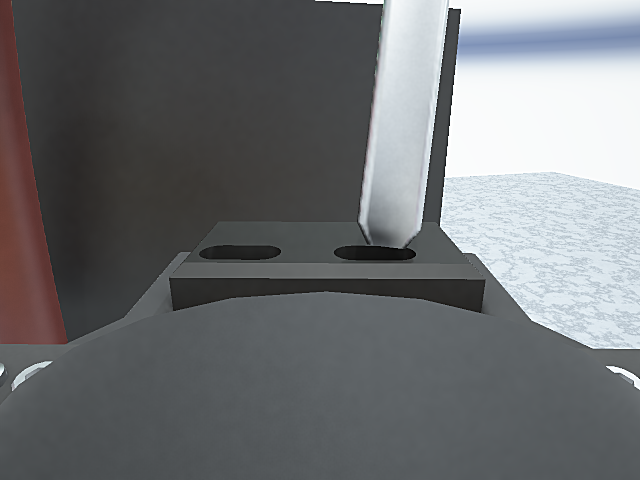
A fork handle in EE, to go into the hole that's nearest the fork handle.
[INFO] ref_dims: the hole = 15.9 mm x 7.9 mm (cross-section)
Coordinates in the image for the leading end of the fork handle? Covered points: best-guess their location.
(386, 246)
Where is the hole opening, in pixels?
(374, 252)
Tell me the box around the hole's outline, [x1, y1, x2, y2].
[334, 245, 416, 260]
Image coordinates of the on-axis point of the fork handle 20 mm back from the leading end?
(399, 141)
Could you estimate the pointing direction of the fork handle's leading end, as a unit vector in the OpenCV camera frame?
[-0.12, 0.99, 0.03]
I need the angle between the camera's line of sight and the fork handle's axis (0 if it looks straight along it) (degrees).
89°
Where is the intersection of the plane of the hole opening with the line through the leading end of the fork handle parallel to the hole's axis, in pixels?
(385, 254)
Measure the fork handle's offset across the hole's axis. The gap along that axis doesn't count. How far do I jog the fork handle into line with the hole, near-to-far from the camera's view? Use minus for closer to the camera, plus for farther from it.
+0.9 mm
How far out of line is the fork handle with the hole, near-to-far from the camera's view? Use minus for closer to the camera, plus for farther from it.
-0.9 mm
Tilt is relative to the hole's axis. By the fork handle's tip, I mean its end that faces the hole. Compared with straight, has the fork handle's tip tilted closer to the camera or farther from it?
Closer to the camera.
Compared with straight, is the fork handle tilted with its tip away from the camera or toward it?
It's tilted with its tip toward the camera.
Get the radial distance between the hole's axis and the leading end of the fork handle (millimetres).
2.3 mm
